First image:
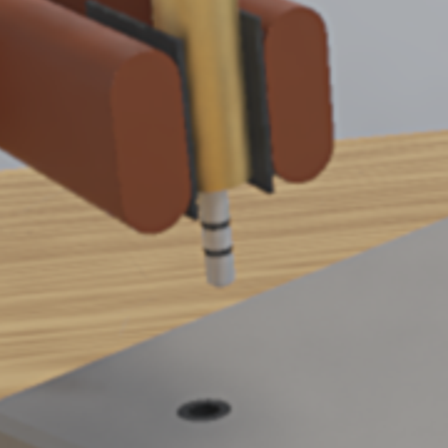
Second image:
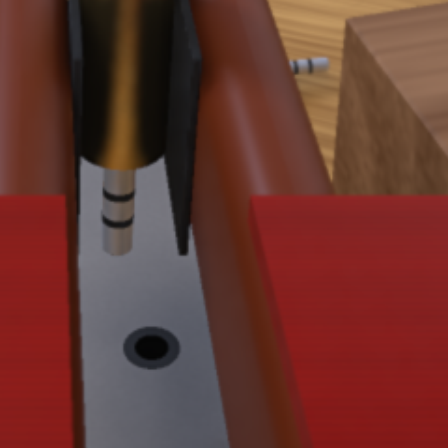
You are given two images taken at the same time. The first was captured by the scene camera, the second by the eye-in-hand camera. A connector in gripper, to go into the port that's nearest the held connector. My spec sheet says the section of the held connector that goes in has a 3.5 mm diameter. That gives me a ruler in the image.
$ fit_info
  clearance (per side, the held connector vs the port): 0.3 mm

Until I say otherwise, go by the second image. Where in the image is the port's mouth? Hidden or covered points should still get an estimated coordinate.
[151, 347]
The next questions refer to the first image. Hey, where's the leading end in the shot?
[221, 282]
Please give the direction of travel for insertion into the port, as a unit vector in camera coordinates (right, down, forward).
[0.07, 0.95, 0.30]
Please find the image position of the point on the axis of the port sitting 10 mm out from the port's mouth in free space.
[198, 334]
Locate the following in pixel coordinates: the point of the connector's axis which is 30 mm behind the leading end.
[199, 47]
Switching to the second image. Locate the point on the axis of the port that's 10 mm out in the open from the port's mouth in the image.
[150, 286]
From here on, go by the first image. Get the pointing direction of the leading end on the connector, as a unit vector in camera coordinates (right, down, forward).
[0.08, 0.91, 0.40]
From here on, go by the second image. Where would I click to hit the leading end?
[116, 249]
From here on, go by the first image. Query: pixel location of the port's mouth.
[204, 410]
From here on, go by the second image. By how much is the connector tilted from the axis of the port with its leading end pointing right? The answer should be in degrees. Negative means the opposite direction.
-4
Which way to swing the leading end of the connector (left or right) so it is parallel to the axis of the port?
Right
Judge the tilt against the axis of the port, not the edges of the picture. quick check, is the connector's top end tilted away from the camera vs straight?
yes
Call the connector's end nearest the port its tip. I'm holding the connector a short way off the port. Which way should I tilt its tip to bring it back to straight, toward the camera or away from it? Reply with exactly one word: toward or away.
away
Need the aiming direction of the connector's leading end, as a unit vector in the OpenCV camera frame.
[0.00, 0.87, 0.50]
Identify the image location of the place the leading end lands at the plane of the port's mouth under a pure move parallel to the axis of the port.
[120, 347]
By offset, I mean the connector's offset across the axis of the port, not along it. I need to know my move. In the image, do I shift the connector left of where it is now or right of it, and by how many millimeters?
Right of it, 3.7 mm
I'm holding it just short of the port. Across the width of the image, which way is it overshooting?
To the left.
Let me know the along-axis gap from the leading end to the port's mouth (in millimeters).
15.7 mm
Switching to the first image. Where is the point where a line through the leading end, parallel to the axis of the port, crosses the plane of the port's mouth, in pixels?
[230, 402]
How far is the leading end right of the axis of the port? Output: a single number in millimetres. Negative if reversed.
3.3
